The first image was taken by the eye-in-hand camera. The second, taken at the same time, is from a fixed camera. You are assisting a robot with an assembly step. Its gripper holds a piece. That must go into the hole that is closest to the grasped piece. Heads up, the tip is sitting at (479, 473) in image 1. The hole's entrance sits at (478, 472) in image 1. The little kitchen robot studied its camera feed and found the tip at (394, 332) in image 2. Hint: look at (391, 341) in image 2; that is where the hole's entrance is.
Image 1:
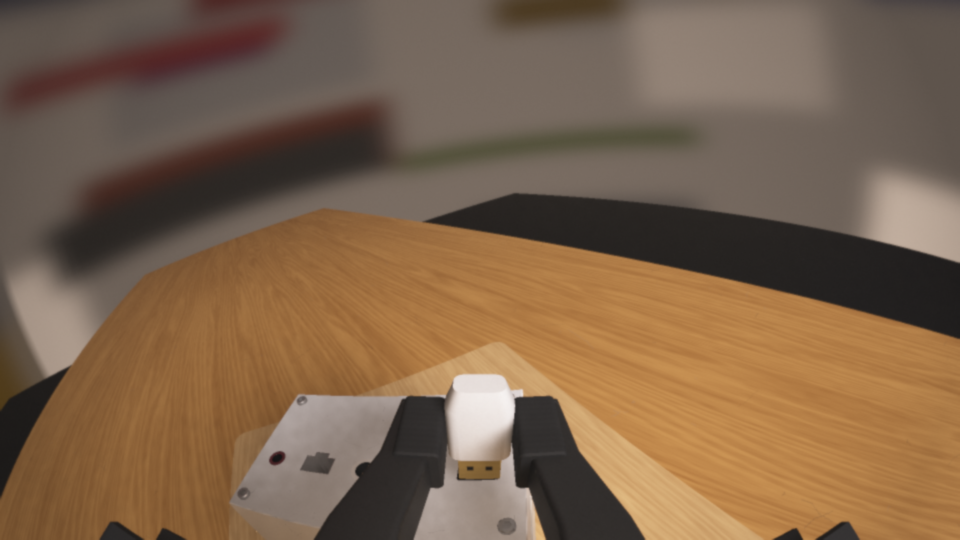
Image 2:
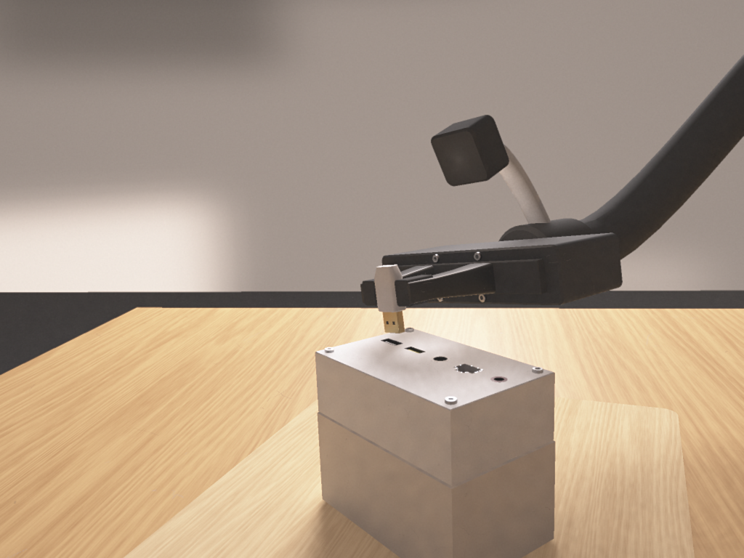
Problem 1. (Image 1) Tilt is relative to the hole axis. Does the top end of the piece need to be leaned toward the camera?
No
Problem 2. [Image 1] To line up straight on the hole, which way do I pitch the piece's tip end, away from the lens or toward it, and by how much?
Toward the lens, 2°
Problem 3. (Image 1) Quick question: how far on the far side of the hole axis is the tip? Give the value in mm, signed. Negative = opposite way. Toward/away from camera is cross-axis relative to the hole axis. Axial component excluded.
-3.6
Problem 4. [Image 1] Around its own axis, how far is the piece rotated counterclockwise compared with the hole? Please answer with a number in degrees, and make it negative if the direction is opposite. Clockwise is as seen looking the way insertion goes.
4
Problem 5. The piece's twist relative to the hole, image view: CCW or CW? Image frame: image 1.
CCW
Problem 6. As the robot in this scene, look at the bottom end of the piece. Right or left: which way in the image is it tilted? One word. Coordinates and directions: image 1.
left
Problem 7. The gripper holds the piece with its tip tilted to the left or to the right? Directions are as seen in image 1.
The tip is tilted to the left.
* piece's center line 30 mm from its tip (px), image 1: (479, 403)
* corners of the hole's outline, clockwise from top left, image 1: (459, 467), (498, 465), (498, 478), (457, 479)
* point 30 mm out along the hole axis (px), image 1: (461, 407)
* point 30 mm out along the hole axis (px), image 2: (389, 287)
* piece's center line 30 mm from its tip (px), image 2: (388, 277)
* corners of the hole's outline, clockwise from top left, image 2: (381, 340), (388, 338), (402, 343), (395, 345)
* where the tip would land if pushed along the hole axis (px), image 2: (395, 340)
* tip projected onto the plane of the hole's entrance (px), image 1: (481, 481)
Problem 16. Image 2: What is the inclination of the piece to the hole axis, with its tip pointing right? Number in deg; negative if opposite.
5
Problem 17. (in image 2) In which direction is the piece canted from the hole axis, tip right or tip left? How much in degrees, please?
right, 5 degrees
